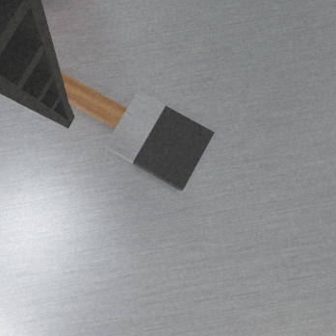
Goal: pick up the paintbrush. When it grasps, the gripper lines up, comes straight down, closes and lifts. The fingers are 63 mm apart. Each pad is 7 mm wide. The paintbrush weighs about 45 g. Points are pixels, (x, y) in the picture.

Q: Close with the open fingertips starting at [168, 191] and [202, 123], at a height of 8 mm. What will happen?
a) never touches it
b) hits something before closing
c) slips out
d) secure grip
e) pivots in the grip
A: d
